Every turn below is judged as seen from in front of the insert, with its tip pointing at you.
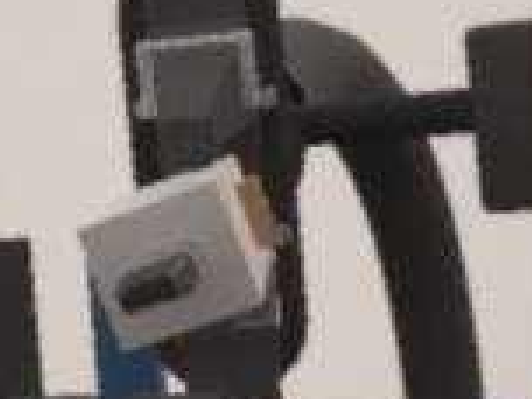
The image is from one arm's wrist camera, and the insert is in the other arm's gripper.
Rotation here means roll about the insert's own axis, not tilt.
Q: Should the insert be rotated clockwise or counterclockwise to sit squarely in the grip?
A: clockwise
